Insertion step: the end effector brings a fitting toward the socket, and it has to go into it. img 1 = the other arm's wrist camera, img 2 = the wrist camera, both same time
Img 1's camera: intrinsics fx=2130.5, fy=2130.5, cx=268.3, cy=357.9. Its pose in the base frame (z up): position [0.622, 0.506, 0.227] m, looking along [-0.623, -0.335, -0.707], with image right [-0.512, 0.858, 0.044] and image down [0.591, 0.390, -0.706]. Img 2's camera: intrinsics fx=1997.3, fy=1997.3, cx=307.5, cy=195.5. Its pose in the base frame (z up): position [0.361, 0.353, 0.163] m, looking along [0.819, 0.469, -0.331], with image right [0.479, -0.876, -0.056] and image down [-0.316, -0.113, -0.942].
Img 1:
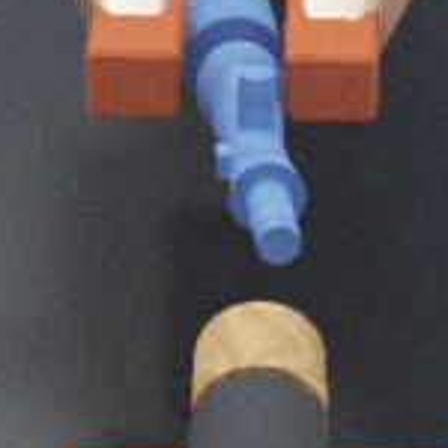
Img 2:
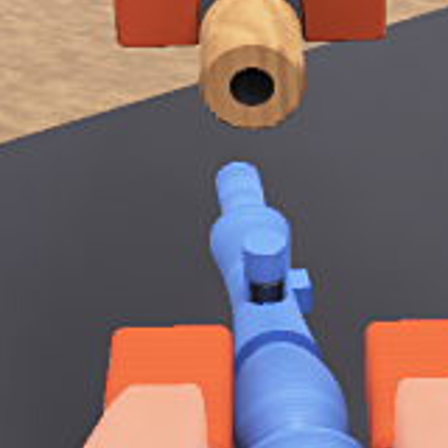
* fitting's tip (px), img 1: (279, 245)
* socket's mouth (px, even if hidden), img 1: (259, 356)
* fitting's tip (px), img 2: (237, 179)
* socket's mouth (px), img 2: (252, 86)
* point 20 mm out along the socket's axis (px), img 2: (254, 205)
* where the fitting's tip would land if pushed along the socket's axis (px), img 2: (236, 78)
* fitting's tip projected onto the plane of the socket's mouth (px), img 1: (279, 346)
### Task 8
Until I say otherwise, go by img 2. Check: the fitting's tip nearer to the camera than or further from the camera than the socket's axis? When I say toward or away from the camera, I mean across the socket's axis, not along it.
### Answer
nearer
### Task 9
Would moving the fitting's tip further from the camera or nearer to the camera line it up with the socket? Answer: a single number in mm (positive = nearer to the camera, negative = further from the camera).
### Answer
-1
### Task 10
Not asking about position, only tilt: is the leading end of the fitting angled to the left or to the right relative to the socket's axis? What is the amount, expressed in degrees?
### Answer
left, 6°
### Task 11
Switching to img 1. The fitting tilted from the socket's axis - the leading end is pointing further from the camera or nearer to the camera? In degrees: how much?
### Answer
0°
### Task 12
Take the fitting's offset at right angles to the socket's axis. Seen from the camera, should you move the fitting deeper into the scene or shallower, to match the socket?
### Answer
Deeper
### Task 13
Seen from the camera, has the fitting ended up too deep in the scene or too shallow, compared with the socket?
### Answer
Too shallow
